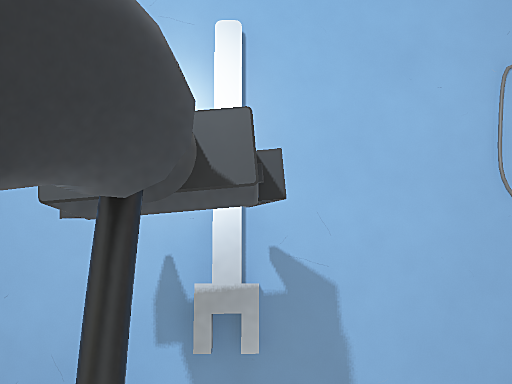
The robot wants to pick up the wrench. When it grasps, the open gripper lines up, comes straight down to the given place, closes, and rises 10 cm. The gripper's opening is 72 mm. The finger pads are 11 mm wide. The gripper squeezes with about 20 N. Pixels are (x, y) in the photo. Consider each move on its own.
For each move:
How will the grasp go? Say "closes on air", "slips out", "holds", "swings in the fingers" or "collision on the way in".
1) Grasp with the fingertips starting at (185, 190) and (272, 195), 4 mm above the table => holds
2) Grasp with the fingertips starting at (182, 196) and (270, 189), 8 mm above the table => holds
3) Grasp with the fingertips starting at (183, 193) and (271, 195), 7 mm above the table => holds
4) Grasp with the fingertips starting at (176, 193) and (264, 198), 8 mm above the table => holds
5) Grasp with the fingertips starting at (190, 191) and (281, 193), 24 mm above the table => closes on air
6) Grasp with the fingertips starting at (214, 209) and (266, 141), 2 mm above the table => collision on the way in
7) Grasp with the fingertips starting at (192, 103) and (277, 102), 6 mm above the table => swings in the fingers
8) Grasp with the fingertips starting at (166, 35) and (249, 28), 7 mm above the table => swings in the fingers
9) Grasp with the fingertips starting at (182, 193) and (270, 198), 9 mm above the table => holds
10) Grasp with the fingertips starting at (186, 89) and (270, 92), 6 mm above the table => swings in the fingers
